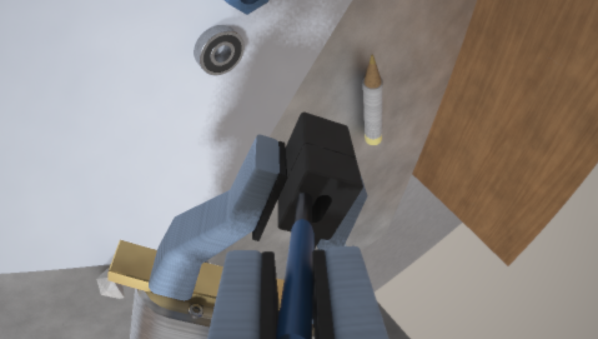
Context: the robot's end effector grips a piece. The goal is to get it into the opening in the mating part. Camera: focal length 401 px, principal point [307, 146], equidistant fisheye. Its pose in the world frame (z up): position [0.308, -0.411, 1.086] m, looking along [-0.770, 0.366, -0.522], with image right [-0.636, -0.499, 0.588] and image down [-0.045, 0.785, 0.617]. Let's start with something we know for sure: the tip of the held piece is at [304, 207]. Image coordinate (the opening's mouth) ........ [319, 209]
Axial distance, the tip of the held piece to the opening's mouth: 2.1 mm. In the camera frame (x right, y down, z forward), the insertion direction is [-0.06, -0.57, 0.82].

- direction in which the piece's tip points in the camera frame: [0.05, -0.54, 0.84]
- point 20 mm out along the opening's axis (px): [327, 284]
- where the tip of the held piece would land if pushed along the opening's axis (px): [304, 200]
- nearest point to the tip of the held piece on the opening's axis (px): [320, 215]
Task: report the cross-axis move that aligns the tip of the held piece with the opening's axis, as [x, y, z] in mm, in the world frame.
[-3.5, 0.7, 2.3]
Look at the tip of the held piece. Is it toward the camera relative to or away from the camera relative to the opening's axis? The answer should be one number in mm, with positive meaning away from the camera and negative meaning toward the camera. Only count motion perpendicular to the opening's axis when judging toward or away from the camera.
-3.0
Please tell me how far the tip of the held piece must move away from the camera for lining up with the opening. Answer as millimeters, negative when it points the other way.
3.0
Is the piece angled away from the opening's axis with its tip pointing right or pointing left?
right
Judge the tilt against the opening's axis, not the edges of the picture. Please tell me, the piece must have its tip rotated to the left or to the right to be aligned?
To the left.
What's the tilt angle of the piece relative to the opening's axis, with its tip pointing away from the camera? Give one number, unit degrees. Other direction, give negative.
3
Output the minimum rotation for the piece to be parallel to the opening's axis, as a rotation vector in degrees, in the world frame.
[1, -6, 0]
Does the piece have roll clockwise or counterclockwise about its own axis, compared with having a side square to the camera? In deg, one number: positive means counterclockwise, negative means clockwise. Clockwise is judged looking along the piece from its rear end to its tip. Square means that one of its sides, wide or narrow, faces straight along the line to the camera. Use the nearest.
4
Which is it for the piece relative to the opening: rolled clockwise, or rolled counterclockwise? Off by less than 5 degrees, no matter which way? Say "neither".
counterclockwise
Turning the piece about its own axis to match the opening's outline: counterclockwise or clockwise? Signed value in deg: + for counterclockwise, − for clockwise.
-22
